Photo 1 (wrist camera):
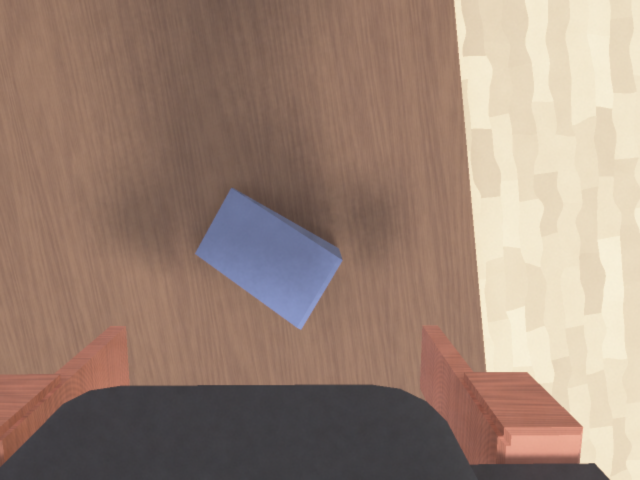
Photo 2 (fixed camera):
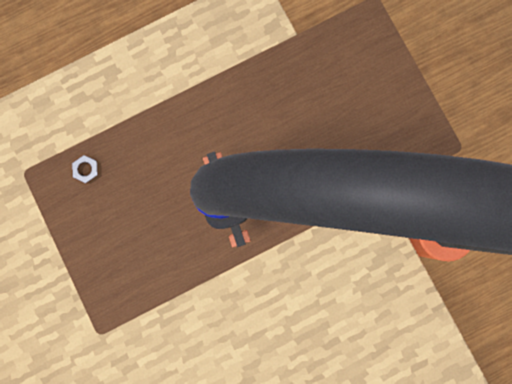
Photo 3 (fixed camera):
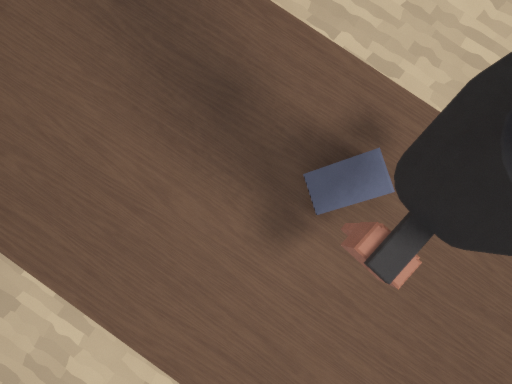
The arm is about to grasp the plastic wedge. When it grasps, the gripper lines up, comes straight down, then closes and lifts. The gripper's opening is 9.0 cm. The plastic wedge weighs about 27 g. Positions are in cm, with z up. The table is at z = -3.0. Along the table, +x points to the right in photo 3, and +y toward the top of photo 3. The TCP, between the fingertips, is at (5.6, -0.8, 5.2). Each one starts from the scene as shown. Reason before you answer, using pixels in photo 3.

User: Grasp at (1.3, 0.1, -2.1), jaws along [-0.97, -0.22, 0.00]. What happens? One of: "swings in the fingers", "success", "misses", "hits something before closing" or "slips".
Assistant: Open fingertips: (260, 191) and (370, 166)
Their height above the table: 0.9 cm
Way in: a finger hits the plastic wedge at (385, 171).
Answer: hits something before closing

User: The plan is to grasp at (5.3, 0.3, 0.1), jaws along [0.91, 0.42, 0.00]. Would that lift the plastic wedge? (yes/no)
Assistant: Open fingertips: (318, 198) and (427, 147)
Their height above the table: 3.1 cm
Way in: clear.
Between the pads: nothing. They close 0.4 cm short of it.
Answer: no
